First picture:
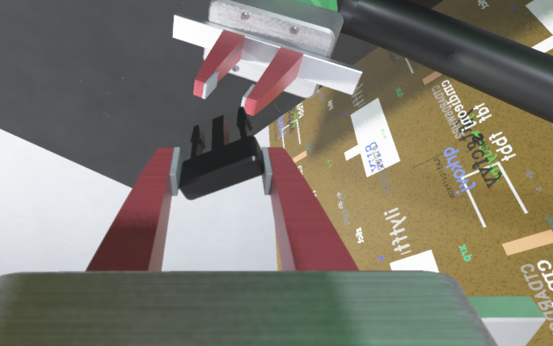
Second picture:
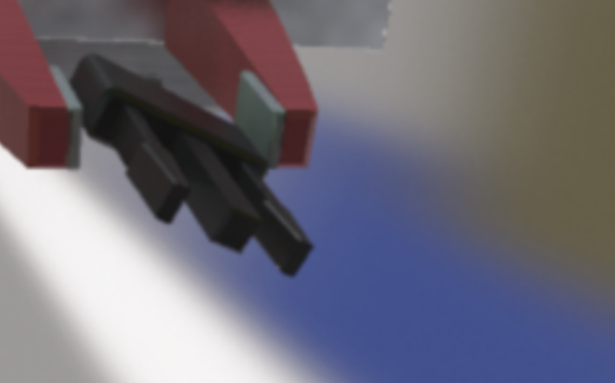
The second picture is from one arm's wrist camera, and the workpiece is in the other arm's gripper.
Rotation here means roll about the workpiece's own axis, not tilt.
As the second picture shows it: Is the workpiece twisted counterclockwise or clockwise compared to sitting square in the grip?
clockwise
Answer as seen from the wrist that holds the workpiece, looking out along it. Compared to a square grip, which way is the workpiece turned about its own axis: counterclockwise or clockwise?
counterclockwise
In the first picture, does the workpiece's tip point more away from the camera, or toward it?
away
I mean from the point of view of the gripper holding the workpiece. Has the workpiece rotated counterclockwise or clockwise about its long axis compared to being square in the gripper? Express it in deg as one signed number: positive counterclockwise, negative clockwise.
25
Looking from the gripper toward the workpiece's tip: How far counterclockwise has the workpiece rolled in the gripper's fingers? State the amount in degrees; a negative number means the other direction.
25
